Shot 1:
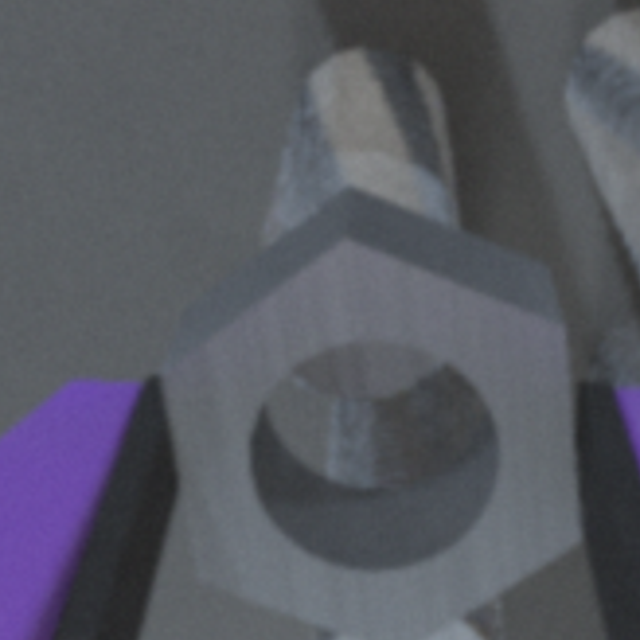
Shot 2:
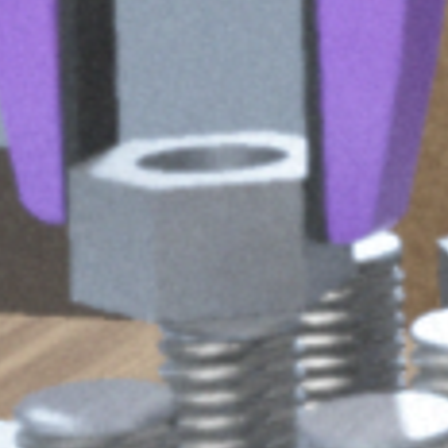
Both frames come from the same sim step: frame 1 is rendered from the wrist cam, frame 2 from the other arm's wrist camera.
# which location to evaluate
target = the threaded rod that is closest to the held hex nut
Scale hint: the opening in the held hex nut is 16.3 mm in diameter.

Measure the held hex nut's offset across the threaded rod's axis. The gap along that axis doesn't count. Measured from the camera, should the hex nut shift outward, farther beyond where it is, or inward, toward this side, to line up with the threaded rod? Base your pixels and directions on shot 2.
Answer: Outward
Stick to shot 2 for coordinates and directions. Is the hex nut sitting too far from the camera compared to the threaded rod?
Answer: No
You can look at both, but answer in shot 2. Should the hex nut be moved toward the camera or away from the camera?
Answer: away from the camera
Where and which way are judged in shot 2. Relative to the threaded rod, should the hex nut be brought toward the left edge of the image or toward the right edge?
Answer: It should be brought toward the right edge.
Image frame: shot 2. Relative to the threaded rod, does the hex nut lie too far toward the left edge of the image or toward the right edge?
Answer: It lies too far toward the left edge.
